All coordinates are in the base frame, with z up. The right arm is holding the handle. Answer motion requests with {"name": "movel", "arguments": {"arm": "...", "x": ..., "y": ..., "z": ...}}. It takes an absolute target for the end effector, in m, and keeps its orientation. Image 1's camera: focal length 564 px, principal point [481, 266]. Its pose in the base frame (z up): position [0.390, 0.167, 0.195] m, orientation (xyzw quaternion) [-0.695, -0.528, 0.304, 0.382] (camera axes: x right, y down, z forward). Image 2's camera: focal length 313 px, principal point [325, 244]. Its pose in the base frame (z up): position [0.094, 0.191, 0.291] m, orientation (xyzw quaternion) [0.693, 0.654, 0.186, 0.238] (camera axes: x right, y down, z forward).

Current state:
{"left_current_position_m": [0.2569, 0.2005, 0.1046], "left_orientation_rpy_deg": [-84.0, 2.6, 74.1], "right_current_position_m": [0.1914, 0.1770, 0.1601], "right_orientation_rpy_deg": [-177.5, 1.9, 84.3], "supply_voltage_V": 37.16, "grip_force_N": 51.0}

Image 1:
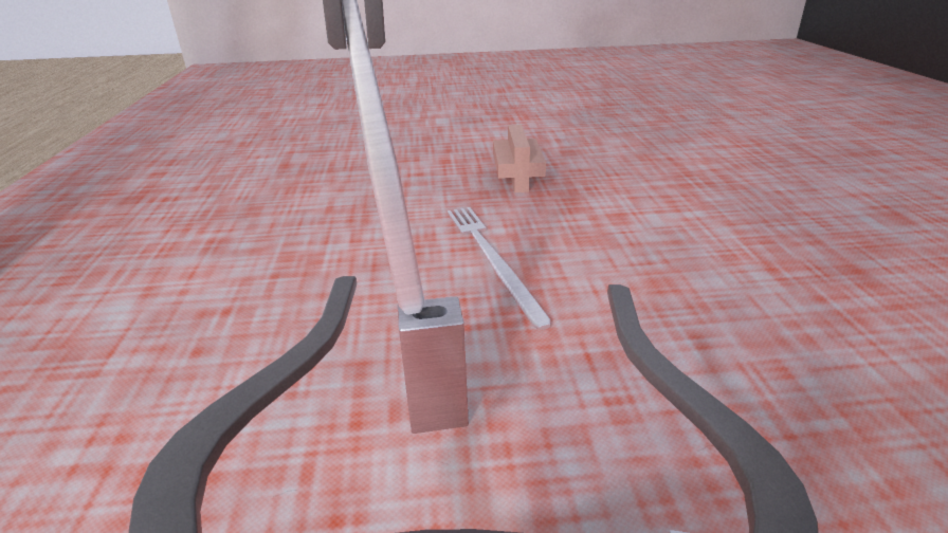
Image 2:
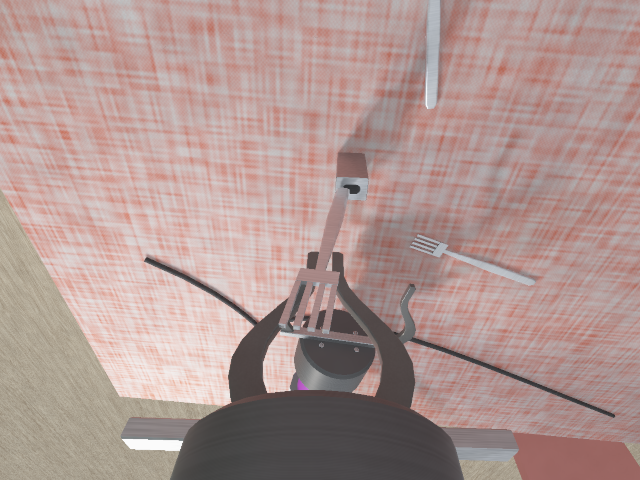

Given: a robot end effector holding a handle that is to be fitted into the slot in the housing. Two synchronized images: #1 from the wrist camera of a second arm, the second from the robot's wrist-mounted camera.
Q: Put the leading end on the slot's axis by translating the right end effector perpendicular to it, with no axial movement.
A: {"name": "movel", "arguments": {"arm": "right", "x": 0.1921, "y": 0.1834, "z": 0.1601}}
